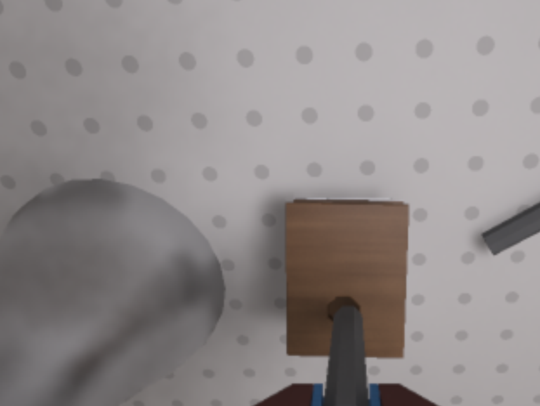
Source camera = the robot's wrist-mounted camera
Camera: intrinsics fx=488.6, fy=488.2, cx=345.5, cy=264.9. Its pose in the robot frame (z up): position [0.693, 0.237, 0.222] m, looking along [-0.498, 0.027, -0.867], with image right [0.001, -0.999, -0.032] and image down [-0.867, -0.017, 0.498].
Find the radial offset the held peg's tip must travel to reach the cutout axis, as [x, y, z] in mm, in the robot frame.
[0.1, 2.3, 0.0]

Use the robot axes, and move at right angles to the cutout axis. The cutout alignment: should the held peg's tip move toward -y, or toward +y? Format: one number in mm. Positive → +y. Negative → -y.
2.3

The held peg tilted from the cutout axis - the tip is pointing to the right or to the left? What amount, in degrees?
1.1° left

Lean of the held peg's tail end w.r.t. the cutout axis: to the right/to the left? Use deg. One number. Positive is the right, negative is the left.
1.1

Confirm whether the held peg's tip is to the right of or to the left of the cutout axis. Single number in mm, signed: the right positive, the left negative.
2.3

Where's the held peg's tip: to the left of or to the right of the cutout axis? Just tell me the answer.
right
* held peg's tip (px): (348, 319)
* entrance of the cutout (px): (343, 312)
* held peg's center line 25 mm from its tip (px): (347, 339)
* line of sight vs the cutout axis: 16.2°
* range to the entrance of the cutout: 21.5 cm
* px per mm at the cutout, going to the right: 2.3
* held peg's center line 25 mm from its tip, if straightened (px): (346, 339)
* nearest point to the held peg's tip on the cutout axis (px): (342, 319)
